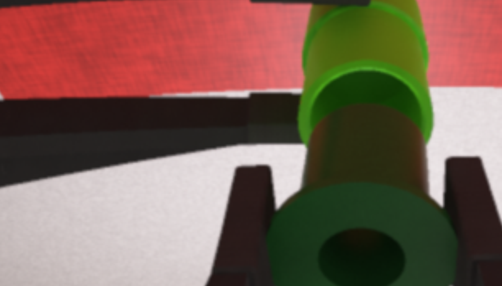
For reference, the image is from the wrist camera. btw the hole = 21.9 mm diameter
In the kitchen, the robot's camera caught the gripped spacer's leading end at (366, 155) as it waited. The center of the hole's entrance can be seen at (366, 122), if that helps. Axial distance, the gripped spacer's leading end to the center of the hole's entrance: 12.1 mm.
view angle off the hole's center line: 29 degrees
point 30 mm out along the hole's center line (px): (368, 216)
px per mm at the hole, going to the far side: 4.5
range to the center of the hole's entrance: 13.4 cm
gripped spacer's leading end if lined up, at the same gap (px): (366, 155)
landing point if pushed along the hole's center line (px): (366, 122)

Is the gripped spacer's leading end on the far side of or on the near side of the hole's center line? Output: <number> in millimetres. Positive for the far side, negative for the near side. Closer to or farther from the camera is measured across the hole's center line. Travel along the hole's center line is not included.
0

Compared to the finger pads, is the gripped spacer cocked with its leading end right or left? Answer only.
right

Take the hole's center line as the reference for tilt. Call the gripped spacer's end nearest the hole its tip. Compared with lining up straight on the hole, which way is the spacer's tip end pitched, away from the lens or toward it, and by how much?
Toward the lens, 3°

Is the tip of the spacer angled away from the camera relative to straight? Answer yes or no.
no

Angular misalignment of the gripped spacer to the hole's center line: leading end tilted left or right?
right

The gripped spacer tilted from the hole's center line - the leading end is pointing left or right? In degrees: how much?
right, 3 degrees
